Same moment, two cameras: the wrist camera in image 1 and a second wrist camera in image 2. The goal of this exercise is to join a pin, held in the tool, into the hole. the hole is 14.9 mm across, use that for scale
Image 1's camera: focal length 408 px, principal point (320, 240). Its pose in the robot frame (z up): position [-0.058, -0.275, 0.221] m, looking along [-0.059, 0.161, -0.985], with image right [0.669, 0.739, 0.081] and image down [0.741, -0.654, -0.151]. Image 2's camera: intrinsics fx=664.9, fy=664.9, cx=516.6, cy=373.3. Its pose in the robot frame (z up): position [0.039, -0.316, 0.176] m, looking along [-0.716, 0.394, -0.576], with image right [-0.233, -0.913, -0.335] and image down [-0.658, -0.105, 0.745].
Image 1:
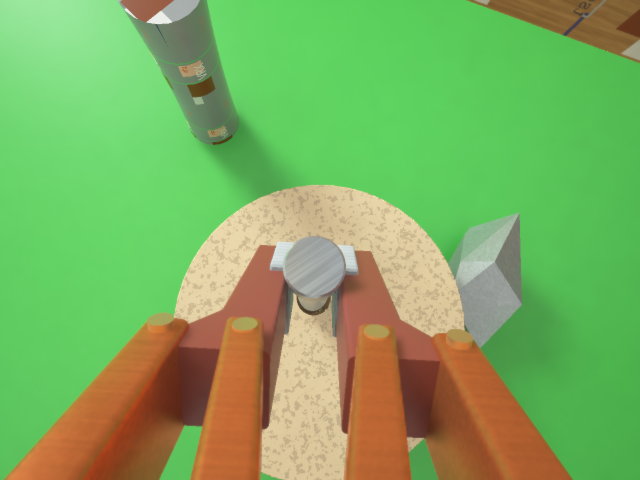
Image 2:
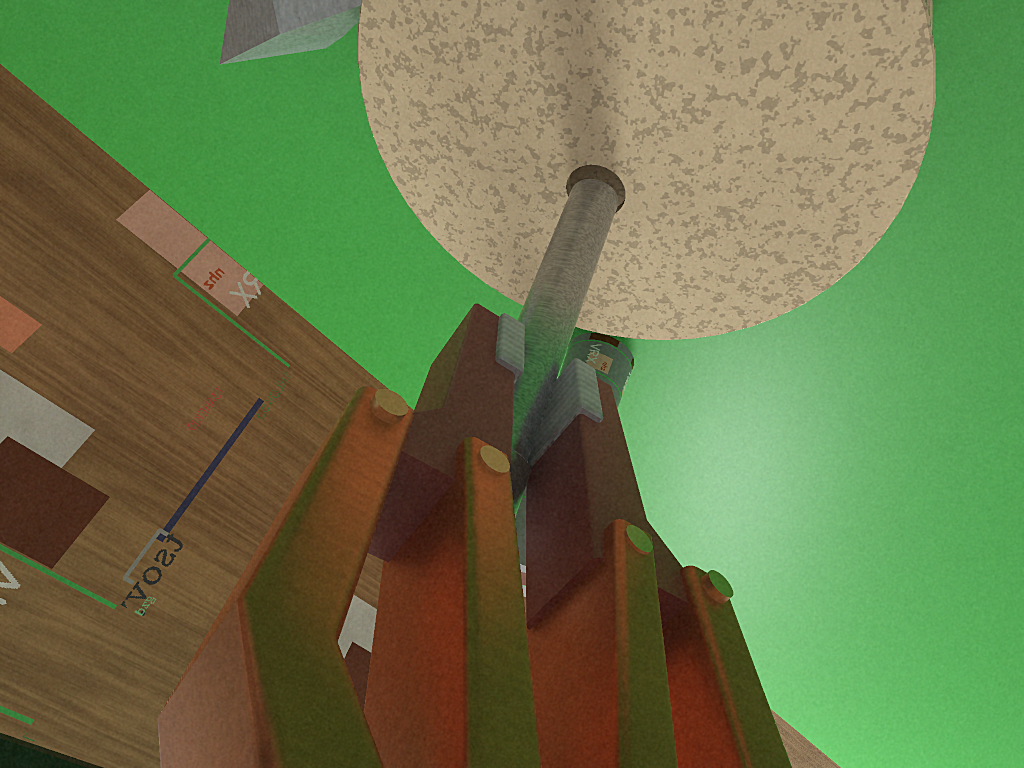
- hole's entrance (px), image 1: (313, 298)
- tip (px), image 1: (312, 296)
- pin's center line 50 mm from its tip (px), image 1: (313, 283)
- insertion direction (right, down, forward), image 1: [-0.08, 0.15, 0.99]
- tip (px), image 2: (594, 198)
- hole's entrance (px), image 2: (595, 191)
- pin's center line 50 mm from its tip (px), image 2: (531, 362)
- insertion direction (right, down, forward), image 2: [0.33, -0.75, 0.58]
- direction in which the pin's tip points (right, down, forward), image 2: [0.32, -0.80, 0.51]
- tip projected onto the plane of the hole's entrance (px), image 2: (596, 194)
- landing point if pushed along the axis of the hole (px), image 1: (312, 296)

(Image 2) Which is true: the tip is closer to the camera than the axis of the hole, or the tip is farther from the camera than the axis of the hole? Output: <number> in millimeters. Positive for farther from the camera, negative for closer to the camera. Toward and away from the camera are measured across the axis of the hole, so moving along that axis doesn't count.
0.6

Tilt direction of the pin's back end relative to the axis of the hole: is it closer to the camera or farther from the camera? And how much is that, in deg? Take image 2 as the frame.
farther, 4.6°

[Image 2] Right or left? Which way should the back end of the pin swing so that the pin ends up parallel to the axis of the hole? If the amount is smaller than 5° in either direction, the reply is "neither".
neither

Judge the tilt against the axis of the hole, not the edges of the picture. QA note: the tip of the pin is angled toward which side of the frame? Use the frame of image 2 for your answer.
Left
